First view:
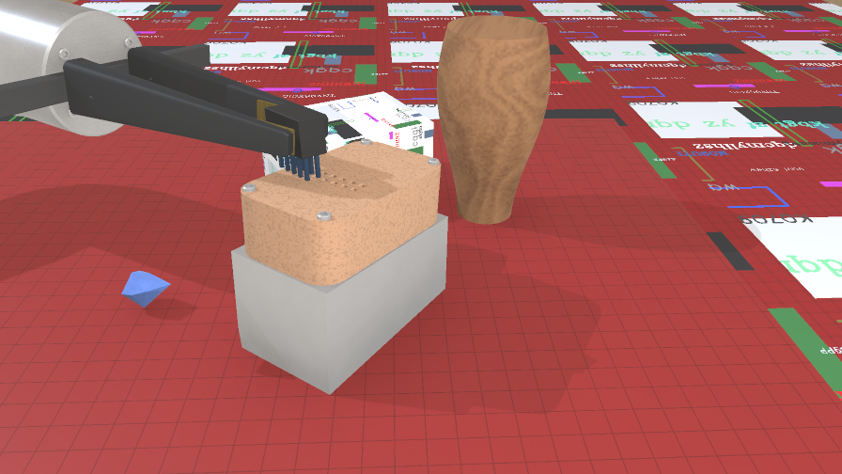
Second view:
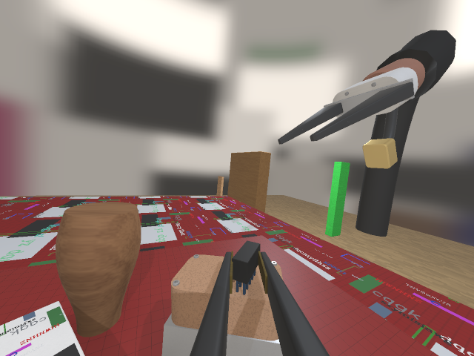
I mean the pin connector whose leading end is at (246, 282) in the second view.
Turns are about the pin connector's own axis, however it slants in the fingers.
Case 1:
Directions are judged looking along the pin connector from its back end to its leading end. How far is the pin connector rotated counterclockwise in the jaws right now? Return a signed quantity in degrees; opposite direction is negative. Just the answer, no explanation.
-25
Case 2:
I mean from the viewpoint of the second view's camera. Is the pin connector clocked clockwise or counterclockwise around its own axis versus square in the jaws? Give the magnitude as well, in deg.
Clockwise, 25°
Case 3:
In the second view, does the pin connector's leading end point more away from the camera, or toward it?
Away
